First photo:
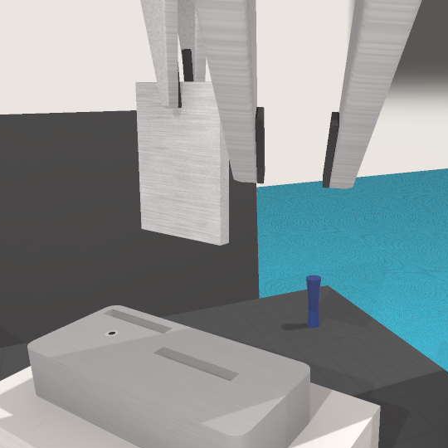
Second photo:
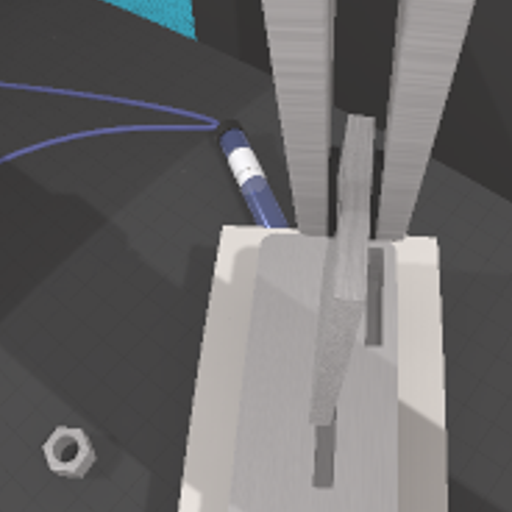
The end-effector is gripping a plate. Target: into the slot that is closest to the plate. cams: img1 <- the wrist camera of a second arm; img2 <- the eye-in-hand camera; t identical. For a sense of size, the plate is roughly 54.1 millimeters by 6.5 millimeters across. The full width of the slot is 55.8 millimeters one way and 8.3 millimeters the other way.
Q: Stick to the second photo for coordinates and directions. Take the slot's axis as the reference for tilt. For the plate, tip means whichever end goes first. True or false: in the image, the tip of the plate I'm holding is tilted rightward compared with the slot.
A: False

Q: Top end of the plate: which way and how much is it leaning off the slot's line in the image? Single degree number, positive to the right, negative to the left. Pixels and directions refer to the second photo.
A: 4°

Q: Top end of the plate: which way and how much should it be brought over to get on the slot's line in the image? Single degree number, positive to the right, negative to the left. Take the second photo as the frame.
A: -4°

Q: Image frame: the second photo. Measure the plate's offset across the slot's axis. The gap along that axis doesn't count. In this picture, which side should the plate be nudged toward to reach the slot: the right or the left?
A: It should be nudged toward the right.
